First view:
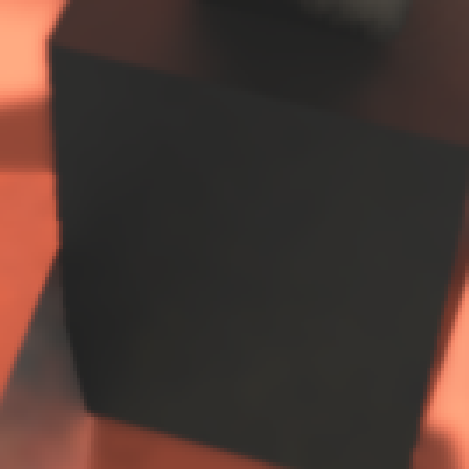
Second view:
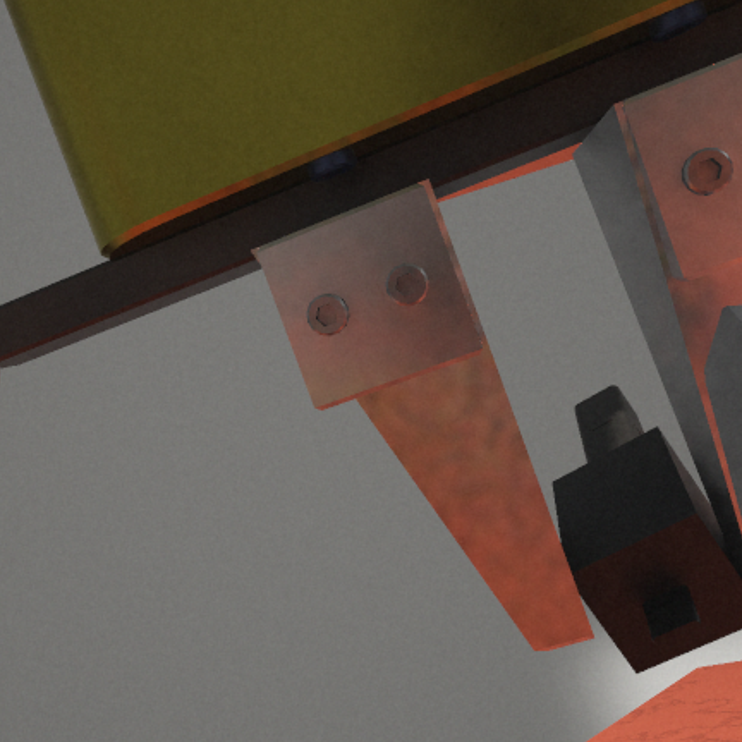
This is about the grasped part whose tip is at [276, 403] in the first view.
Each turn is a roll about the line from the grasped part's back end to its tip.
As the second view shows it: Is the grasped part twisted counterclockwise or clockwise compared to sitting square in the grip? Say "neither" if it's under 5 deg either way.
Counterclockwise
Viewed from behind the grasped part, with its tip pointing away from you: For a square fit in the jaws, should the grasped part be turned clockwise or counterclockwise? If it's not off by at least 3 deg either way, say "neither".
Counterclockwise
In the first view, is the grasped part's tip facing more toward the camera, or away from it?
Away
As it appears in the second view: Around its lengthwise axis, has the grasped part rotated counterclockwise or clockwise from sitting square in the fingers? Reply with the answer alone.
Counterclockwise
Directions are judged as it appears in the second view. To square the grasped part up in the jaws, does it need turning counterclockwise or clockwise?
Clockwise
